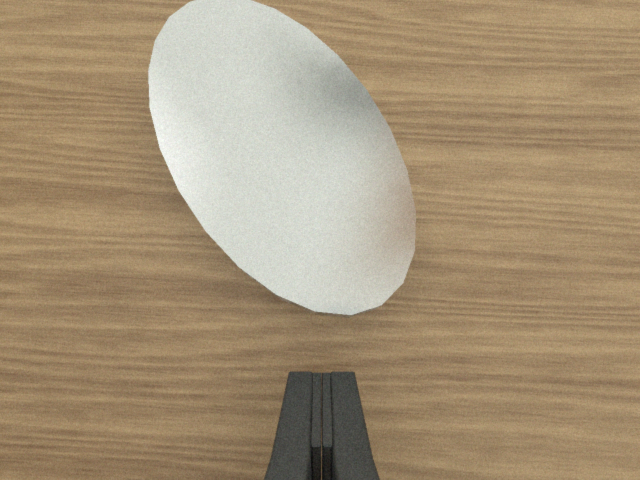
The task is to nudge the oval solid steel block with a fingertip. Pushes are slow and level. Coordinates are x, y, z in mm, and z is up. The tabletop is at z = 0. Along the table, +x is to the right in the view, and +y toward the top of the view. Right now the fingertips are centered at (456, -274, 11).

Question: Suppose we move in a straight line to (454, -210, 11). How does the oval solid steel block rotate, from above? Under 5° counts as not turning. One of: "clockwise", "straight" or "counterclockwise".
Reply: counterclockwise

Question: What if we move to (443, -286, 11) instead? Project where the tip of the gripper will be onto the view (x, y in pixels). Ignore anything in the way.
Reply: (276, 446)

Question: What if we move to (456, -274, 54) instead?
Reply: (321, 431)

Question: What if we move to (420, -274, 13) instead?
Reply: (198, 402)
